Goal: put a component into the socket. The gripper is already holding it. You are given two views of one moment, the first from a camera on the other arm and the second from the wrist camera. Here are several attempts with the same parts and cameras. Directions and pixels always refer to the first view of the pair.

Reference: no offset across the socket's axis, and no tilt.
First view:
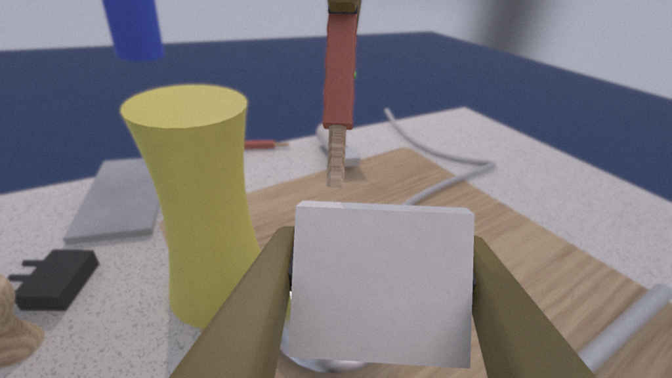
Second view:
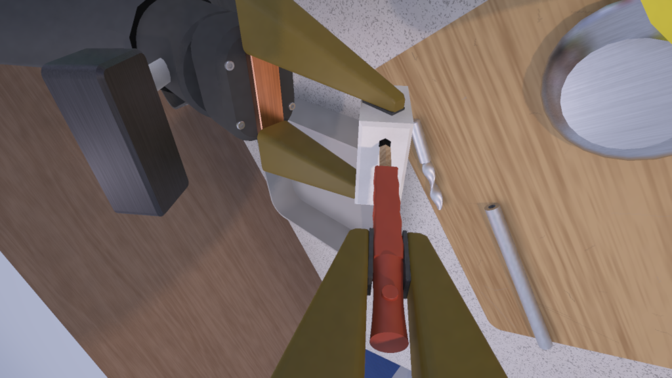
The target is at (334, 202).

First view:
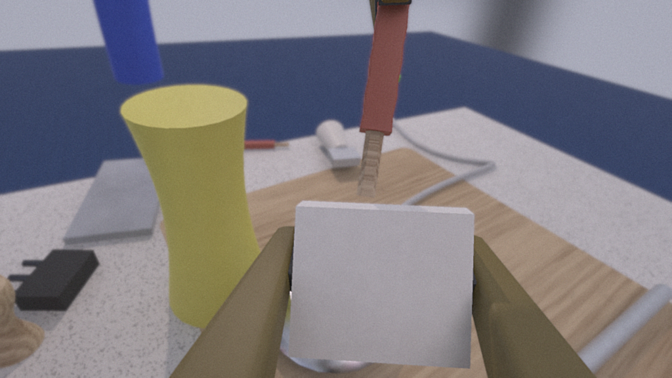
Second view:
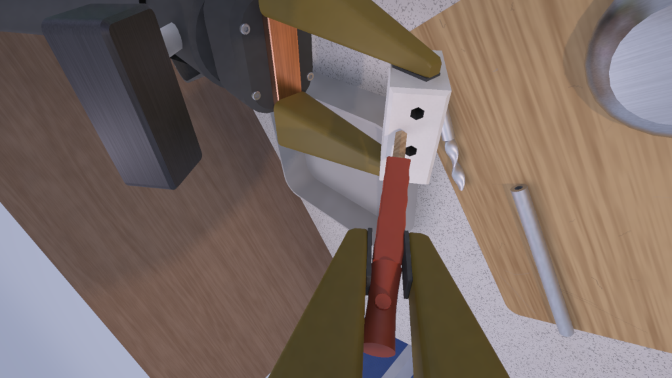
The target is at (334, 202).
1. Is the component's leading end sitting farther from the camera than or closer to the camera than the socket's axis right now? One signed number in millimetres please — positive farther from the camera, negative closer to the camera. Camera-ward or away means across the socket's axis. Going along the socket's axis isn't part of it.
-4.4

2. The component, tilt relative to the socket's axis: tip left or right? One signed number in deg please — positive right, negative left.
-6
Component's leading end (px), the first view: (365, 196)
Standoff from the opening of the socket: 1.7 mm

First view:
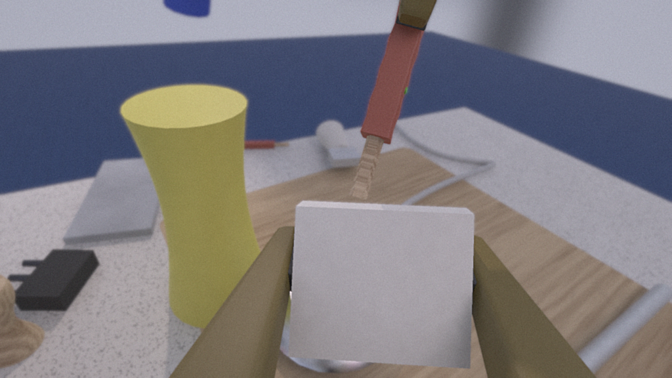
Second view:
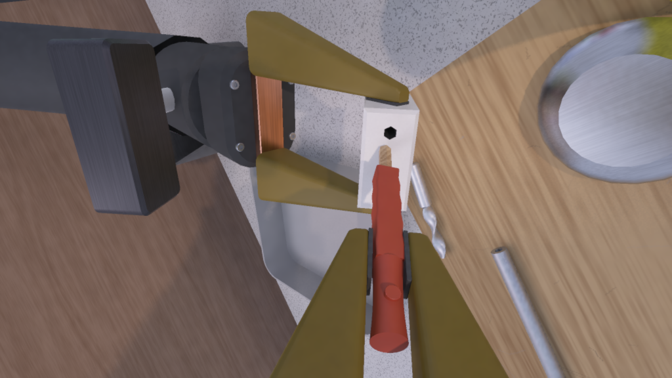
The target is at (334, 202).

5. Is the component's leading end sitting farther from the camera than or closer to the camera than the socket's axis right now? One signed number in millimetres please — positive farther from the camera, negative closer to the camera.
-1.5

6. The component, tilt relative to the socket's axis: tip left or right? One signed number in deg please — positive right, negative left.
-14
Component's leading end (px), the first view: (357, 197)
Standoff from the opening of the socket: 1.4 mm

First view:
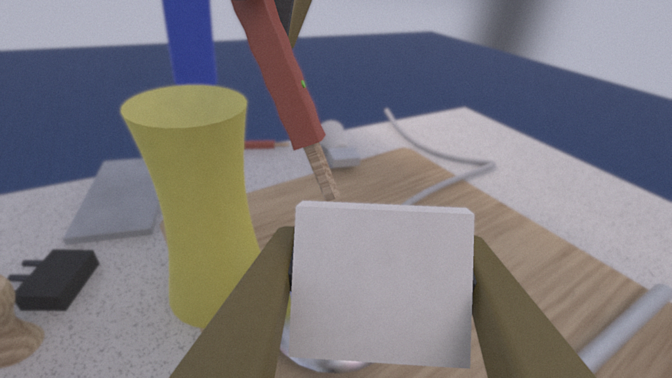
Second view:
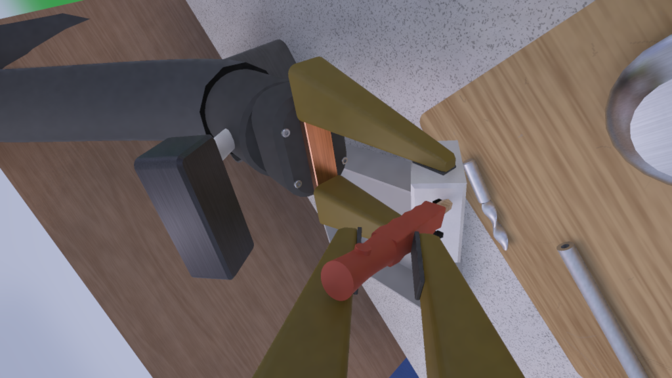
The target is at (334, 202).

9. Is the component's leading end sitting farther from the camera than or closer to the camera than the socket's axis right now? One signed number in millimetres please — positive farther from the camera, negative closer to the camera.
+2.9

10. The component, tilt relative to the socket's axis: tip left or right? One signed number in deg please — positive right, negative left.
+23
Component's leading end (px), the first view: (332, 197)
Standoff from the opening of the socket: 1.3 mm

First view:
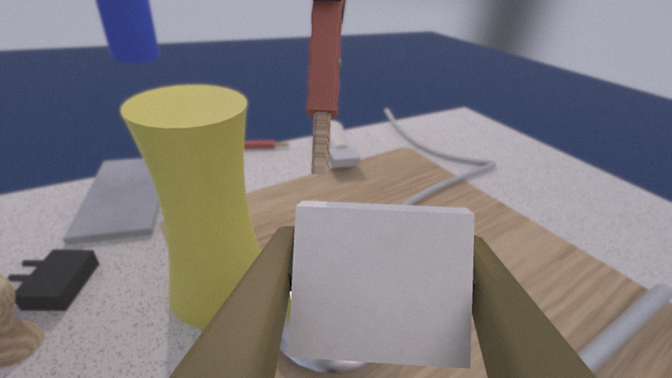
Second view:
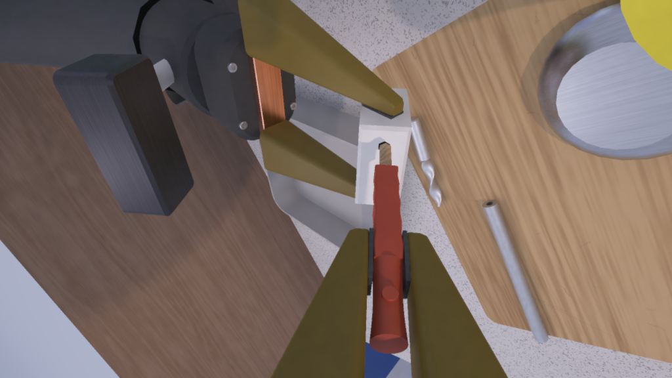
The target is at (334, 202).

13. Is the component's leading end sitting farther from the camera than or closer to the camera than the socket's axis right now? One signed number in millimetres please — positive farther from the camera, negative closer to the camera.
+0.2

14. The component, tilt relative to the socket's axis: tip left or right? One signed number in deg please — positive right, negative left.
0
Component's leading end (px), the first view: (319, 174)
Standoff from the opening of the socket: 7.1 mm
